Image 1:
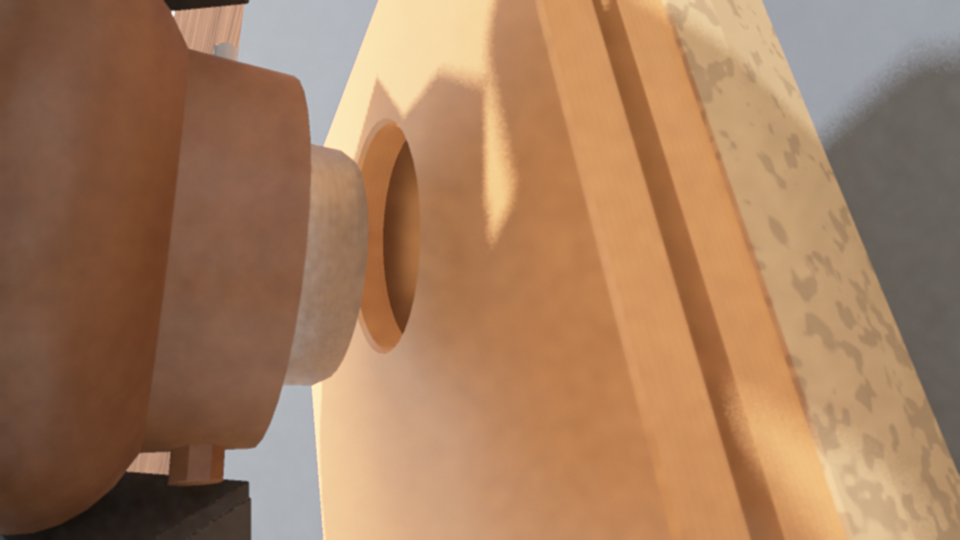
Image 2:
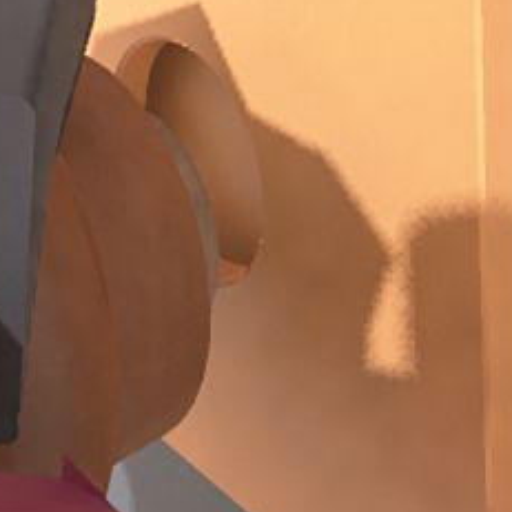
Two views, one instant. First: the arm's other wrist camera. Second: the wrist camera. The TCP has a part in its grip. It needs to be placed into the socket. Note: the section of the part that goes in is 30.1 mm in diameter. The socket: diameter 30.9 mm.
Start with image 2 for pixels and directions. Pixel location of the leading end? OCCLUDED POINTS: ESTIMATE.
[138, 220]

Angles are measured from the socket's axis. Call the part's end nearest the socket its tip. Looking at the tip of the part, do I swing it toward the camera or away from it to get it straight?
Toward

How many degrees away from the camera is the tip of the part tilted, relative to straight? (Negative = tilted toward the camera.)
6°

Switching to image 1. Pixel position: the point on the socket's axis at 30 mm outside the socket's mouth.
[128, 230]

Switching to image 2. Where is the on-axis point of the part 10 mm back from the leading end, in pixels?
[66, 246]

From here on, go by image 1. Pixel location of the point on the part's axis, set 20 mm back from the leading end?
[156, 248]

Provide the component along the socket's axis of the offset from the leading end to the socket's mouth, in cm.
0.72

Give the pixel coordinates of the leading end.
[330, 267]

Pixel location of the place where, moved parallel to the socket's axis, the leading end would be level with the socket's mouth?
[384, 267]

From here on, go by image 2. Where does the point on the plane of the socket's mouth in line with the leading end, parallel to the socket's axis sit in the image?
[186, 201]

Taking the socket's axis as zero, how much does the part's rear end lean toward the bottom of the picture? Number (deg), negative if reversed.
-2

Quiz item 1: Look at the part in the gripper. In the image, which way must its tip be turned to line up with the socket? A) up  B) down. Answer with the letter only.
A

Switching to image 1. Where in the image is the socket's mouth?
[378, 237]

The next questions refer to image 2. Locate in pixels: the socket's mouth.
[178, 162]

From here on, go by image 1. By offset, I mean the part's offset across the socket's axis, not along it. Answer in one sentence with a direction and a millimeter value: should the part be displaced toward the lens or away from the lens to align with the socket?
It should be displaced 2.8 mm away from the lens.

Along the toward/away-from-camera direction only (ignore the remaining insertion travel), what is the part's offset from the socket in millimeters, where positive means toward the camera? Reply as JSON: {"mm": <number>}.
{"mm": 2.8}
